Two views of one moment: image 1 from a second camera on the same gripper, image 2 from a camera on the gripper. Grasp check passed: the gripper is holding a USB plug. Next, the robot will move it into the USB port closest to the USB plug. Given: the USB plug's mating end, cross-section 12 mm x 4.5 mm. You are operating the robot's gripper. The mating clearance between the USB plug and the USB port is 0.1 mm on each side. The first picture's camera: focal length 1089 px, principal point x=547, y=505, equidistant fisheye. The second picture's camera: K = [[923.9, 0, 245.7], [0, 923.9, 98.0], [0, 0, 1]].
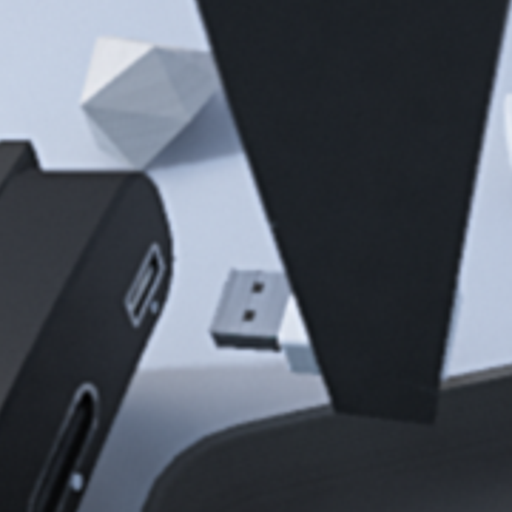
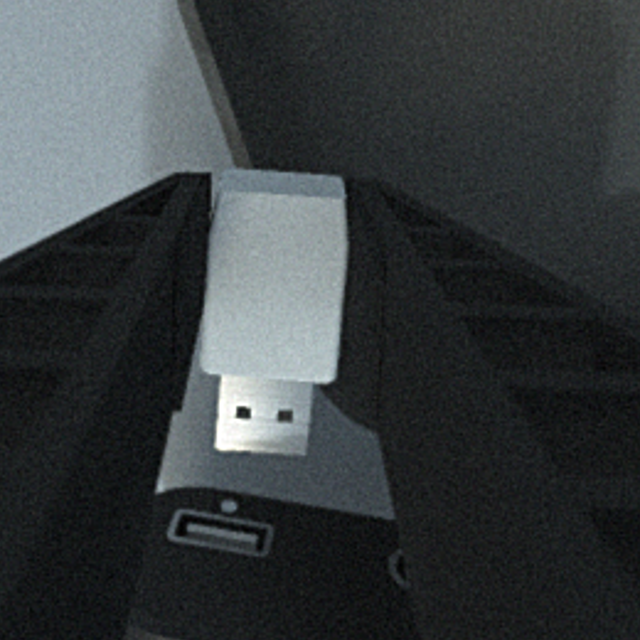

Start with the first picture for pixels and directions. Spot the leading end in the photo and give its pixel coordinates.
x=222, y=308

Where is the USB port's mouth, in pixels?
x=145, y=284

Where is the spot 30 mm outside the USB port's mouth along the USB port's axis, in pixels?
x=323, y=294

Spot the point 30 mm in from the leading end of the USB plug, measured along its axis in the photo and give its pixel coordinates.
x=412, y=321

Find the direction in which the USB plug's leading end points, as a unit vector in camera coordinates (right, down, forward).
[-0.99, -0.10, 0.06]

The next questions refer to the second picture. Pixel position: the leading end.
x=261, y=442

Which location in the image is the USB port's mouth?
x=220, y=532

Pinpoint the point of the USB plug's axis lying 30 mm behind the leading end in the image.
x=278, y=229

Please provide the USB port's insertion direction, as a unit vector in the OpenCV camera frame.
[-0.06, 0.97, 0.24]

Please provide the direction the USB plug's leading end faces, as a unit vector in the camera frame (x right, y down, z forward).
[-0.07, 0.96, 0.26]

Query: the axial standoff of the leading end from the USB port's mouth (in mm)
15.0 mm

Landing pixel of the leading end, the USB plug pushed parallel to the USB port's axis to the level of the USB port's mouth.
x=254, y=540

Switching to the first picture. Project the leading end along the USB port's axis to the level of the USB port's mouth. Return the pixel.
x=134, y=303

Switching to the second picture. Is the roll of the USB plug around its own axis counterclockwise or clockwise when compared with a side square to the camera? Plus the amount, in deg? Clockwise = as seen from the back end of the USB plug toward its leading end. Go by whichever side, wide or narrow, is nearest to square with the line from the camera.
counterclockwise, 2°

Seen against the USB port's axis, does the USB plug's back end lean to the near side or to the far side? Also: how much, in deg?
near side, 1°

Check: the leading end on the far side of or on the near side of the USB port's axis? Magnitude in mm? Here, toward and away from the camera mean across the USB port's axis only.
near side, 1.1 mm

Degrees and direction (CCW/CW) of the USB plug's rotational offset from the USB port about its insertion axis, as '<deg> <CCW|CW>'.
9 CCW

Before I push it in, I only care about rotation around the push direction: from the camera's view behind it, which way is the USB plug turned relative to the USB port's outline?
Counterclockwise
